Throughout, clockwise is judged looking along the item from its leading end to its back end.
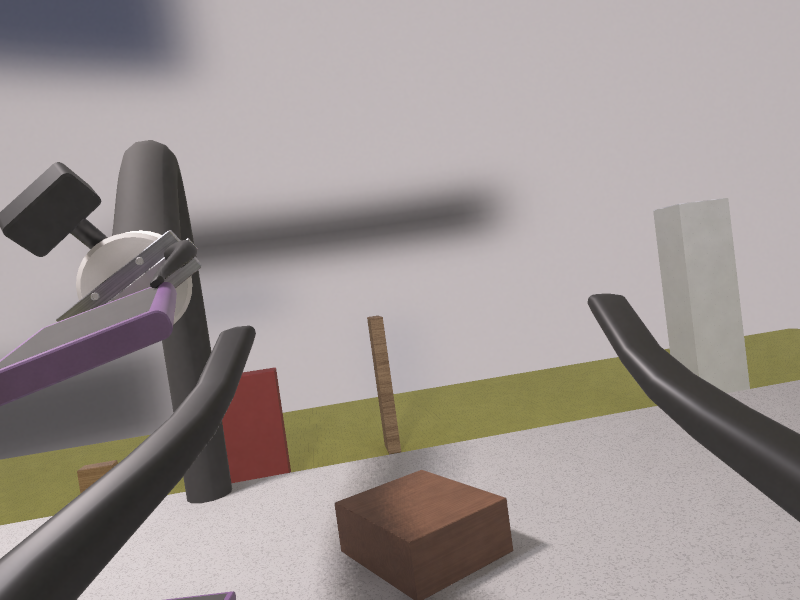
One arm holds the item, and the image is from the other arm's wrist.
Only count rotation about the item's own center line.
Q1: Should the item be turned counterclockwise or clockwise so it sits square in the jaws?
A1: counterclockwise

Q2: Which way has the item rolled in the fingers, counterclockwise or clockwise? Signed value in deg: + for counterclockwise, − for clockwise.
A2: -18
